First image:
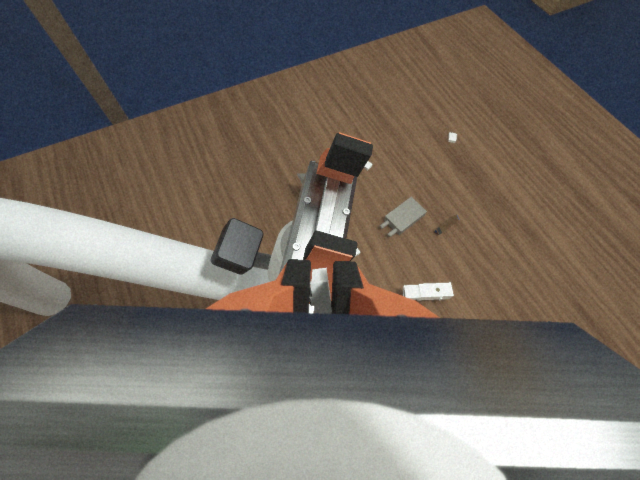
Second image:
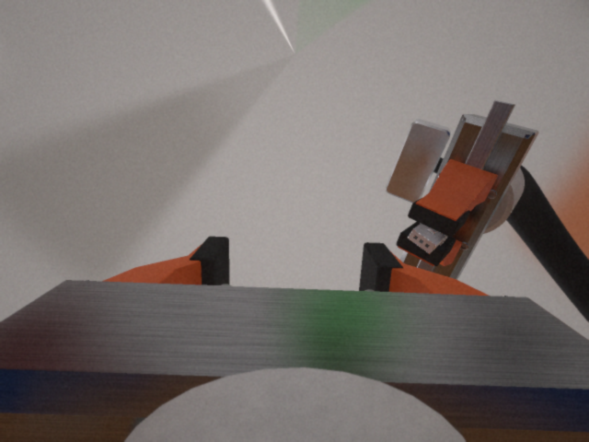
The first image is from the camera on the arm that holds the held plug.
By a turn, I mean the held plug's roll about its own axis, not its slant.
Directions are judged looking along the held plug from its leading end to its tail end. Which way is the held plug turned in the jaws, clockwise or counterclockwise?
clockwise
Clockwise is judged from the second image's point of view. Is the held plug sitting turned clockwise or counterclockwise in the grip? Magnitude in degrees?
clockwise, 10°
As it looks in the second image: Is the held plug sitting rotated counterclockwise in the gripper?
no
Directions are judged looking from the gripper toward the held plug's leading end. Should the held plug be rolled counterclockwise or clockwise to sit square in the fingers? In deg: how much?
clockwise, 10°
